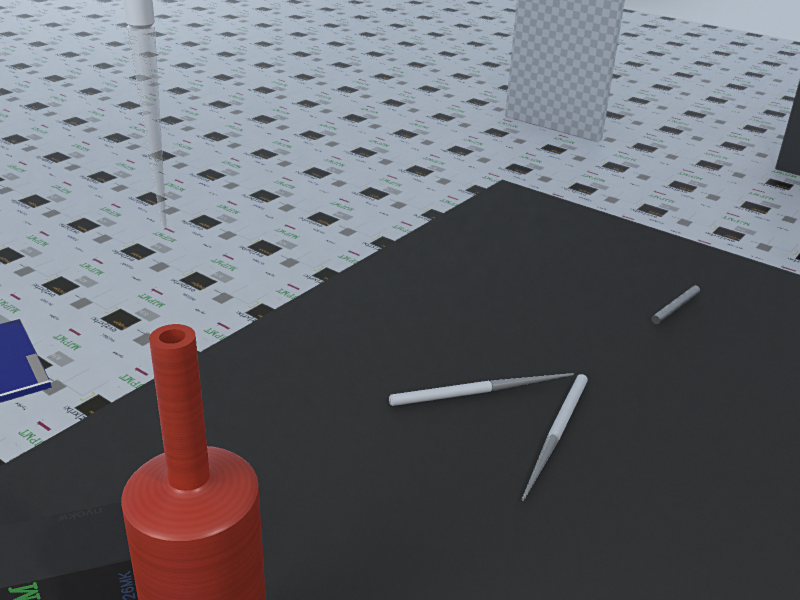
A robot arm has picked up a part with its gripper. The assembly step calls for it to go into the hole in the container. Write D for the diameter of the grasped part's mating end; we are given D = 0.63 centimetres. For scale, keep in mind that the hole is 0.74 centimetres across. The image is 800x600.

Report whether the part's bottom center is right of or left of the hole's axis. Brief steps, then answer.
Bottom at (164, 226), hole at (172, 336)
Gap along the axis ≈ 34.1 mm
Pushed straight in, it lands at (176, 333)
Its miss has a component of 4.6 px right
Scale that way ≈ 3.65 px/mm
Offset = 4.6 / 3.65 = 1.3 mm
So: Right
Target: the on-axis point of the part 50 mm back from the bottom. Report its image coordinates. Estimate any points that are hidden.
(141, 34)
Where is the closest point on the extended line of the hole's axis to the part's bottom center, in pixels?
(159, 228)
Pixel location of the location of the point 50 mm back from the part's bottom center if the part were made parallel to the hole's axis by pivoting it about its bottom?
(141, 34)
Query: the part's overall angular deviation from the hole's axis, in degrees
0 deg
